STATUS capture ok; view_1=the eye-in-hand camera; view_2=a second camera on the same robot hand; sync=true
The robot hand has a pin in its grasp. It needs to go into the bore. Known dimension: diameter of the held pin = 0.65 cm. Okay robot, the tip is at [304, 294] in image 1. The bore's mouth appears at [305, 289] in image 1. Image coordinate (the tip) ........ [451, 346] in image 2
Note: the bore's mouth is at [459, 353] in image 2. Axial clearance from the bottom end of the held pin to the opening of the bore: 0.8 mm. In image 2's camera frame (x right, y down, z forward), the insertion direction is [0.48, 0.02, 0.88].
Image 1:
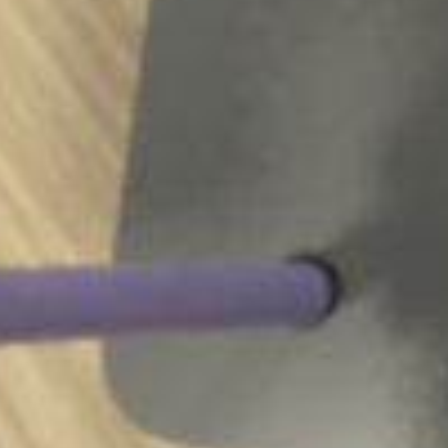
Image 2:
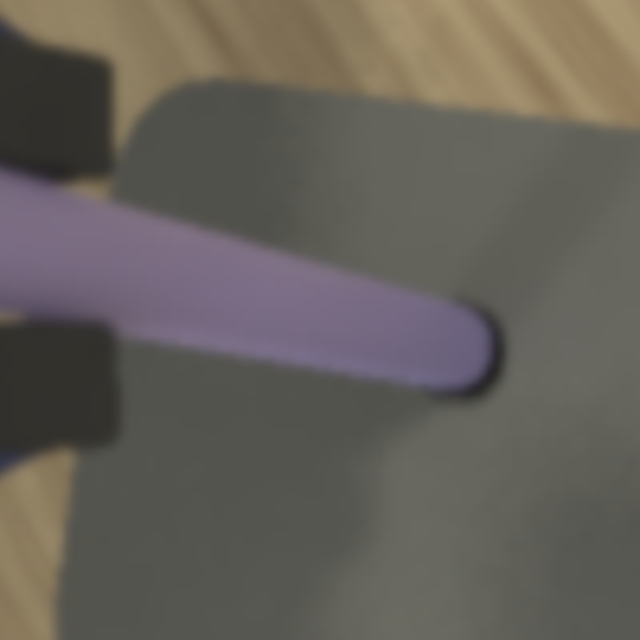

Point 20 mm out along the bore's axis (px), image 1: [212, 276]
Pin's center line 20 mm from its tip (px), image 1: [179, 299]
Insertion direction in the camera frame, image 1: [0.48, 0.02, 0.88]
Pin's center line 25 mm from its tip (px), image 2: [319, 316]
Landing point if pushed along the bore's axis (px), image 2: [456, 346]
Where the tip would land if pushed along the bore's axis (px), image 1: [307, 295]
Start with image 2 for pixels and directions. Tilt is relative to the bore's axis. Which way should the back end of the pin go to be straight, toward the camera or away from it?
Away from the camera, by 10°.
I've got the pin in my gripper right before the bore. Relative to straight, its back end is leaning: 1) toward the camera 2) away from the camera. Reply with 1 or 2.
1
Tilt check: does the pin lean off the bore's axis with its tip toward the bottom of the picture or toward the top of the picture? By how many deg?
4 degrees down
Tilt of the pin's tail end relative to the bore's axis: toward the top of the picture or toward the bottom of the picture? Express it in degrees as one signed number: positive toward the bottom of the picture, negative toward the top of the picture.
-4
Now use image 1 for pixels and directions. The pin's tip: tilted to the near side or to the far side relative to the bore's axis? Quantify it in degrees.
10 degrees to the near side
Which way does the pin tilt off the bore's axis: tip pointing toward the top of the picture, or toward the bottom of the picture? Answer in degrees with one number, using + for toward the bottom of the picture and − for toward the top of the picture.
-6
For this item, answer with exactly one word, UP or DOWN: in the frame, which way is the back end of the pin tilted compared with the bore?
DOWN
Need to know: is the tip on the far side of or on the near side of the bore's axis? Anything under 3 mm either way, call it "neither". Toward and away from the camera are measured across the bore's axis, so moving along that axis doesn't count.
neither
